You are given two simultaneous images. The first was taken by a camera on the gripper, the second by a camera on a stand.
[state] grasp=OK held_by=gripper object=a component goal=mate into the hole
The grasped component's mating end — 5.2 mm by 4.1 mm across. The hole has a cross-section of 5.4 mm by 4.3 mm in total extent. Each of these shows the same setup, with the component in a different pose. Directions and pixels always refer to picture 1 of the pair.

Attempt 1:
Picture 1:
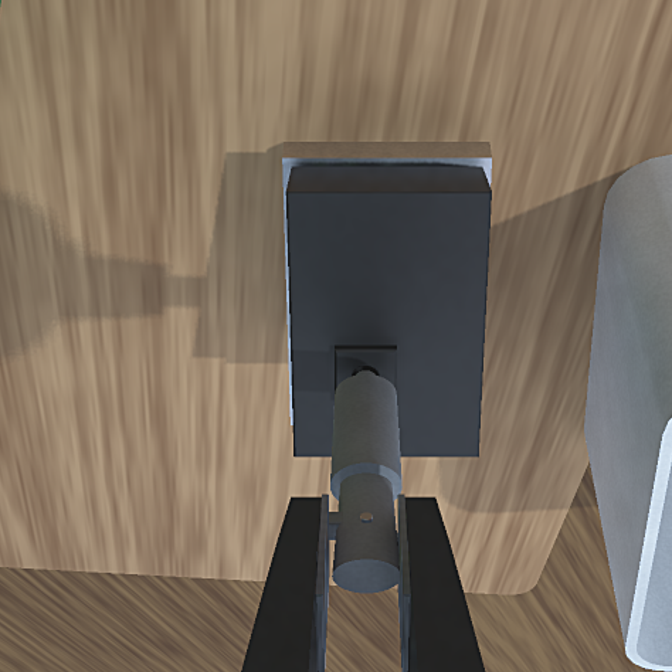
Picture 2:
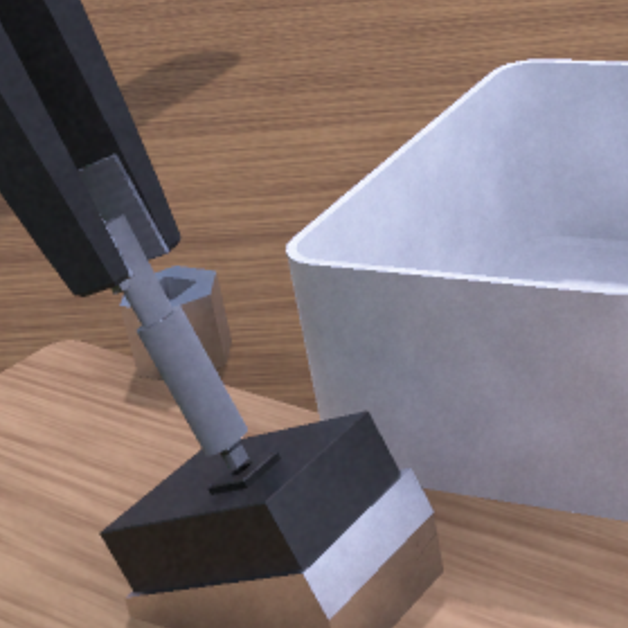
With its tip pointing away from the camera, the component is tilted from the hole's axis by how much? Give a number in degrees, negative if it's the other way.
0
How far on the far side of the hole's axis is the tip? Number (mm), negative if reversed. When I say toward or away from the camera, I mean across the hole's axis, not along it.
0
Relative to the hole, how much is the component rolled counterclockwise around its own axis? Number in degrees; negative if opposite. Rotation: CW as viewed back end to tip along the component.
0
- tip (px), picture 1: (365, 381)
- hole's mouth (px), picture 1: (365, 378)
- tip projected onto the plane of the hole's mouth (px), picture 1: (365, 378)

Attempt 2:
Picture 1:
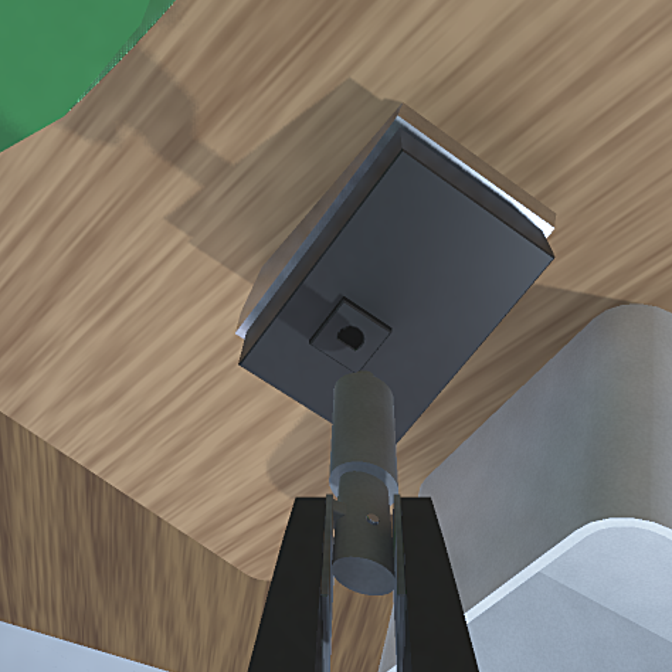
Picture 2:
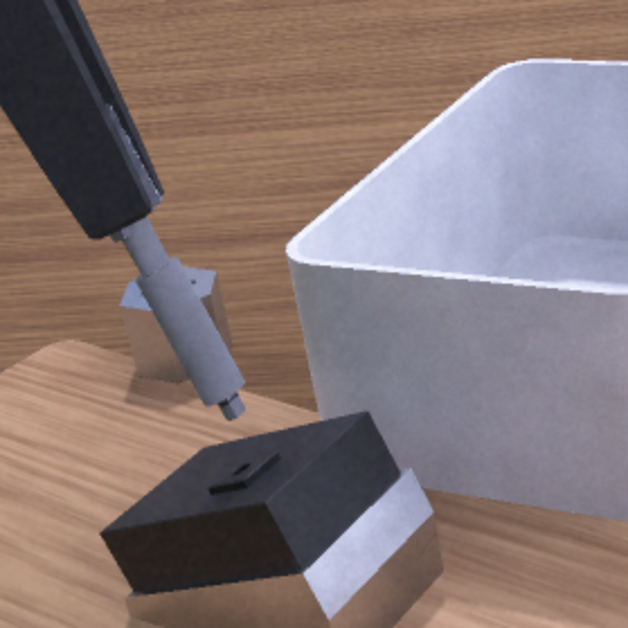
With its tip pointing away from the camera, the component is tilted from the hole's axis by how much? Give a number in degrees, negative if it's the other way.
0
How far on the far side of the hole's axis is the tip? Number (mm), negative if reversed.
4
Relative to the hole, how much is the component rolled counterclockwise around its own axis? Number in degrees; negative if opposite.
11
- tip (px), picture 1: (363, 381)
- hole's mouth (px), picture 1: (350, 338)
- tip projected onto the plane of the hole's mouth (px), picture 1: (363, 356)

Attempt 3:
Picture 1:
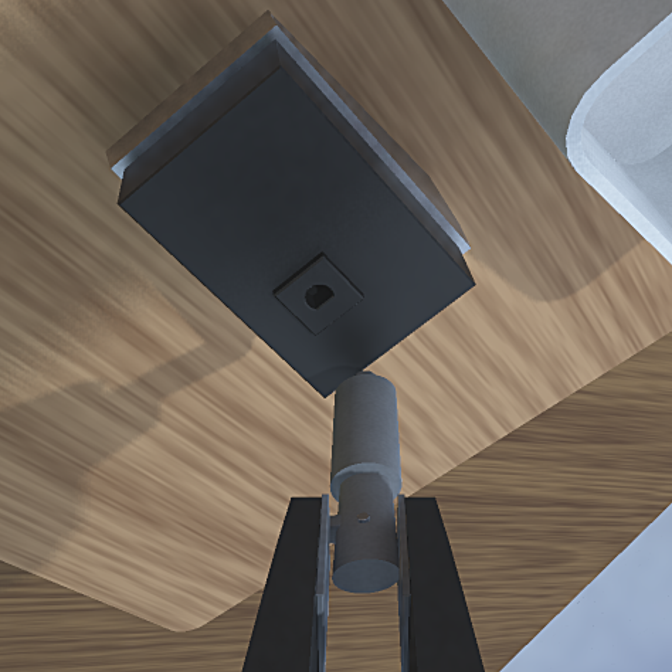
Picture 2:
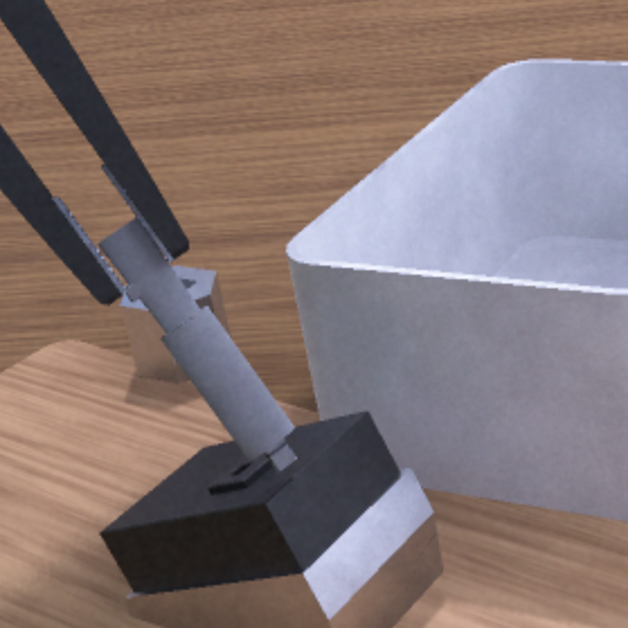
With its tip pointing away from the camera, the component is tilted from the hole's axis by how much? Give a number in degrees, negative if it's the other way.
7
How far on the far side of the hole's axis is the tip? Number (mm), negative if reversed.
21
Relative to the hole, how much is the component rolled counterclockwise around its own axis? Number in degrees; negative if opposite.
-32
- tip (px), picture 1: (365, 381)
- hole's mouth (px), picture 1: (319, 297)
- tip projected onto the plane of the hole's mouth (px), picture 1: (364, 378)
